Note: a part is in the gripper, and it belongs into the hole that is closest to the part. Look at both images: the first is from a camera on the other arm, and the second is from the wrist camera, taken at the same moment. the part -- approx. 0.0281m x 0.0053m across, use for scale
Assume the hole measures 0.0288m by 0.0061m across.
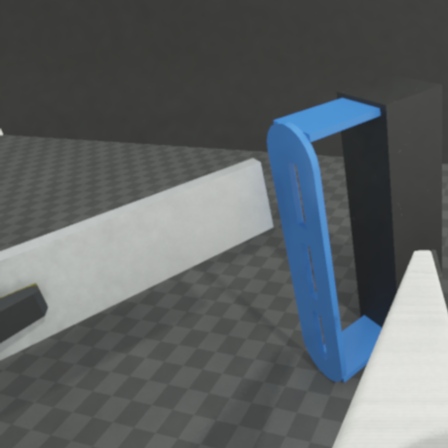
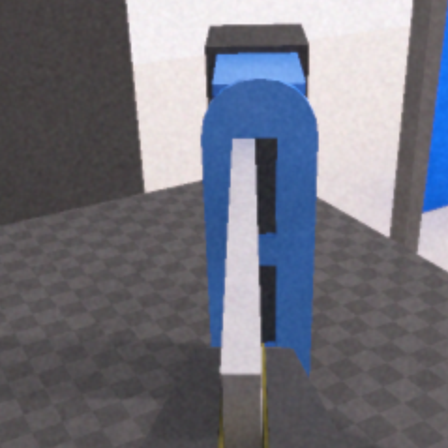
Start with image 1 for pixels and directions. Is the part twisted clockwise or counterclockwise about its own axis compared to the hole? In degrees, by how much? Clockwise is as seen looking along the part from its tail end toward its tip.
0°

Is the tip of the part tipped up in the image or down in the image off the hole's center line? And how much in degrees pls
0°

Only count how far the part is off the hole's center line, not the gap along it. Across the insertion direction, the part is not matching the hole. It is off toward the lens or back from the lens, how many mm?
Back from the lens, 3 mm.

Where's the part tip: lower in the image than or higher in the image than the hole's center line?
Higher

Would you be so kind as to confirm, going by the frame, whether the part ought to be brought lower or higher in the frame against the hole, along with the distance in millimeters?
Lower, 6 mm
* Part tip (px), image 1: (263,193)
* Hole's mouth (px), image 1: (297,196)
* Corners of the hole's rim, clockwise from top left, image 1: (287,160), (296,165), (306,229), (298,224)
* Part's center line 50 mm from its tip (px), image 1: (124,253)
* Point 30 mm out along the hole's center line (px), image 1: (226,228)
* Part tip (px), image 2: (244,192)
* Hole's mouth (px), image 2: (265,190)
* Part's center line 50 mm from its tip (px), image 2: (244,293)
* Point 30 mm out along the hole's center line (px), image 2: (269,239)
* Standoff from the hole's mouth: 11 mm
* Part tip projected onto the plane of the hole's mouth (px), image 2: (244,176)
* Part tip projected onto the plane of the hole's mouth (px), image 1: (287,183)

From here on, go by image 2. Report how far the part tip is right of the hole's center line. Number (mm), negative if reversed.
-6

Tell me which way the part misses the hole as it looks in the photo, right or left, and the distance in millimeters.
Left, 6 millimeters
